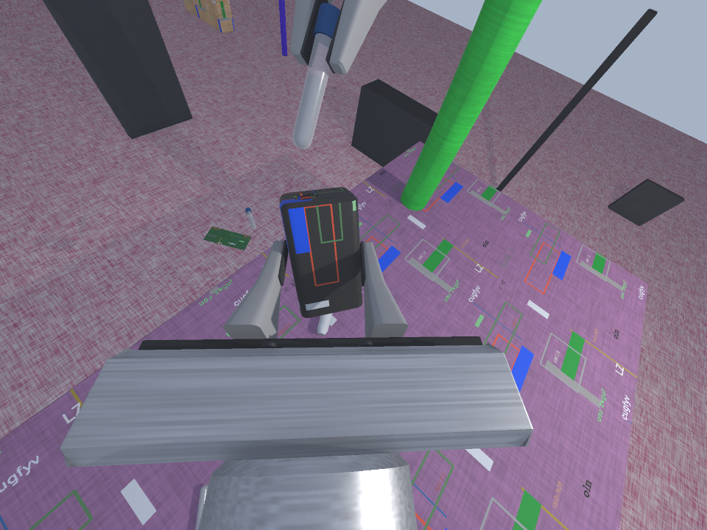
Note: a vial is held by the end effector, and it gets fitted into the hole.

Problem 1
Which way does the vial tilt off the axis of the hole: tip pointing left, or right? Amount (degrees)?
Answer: Left, 23°
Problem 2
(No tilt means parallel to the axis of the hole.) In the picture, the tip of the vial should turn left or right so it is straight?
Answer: right
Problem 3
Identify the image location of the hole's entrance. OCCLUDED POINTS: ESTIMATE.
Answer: (306, 196)
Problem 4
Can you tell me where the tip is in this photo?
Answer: (299, 149)
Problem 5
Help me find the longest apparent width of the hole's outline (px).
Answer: 24 px
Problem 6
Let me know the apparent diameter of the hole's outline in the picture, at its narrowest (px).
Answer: 5 px
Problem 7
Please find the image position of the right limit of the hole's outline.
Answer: (317, 195)
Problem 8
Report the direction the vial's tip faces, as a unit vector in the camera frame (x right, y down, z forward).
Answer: [-0.32, 0.90, 0.30]
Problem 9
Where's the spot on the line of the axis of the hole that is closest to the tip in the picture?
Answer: (299, 148)
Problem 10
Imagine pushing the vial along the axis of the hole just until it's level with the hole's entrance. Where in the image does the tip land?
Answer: (306, 197)
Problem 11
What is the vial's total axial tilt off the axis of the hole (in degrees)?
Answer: 24°
